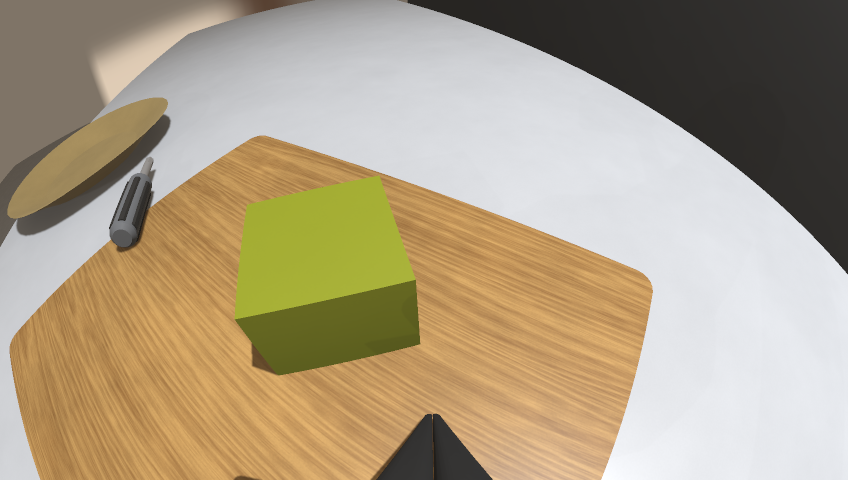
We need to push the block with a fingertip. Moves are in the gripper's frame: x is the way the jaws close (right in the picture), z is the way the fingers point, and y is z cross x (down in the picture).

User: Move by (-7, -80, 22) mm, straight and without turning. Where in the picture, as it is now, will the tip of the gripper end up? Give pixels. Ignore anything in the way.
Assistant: (405, 172)

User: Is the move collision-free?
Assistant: No
